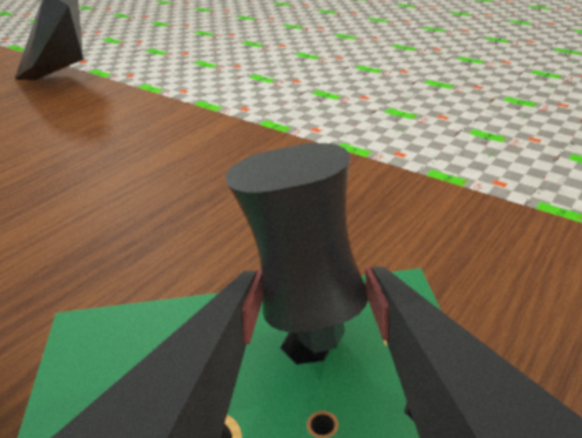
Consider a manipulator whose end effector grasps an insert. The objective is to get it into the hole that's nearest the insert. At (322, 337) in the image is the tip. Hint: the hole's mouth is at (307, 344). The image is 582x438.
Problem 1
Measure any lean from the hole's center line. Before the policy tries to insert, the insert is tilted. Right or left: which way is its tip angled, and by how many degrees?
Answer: Right, 8 degrees
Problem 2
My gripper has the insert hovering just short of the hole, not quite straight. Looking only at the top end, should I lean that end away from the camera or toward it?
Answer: Toward the camera.
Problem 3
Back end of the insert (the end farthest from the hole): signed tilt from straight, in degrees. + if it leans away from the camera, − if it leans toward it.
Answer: 6°
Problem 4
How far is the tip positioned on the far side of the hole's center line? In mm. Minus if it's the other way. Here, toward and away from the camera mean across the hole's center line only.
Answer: 1
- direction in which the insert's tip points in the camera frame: [0.16, 0.83, 0.54]
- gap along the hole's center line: 2 mm
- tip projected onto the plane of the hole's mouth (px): (322, 342)
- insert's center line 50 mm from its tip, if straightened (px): (319, 189)
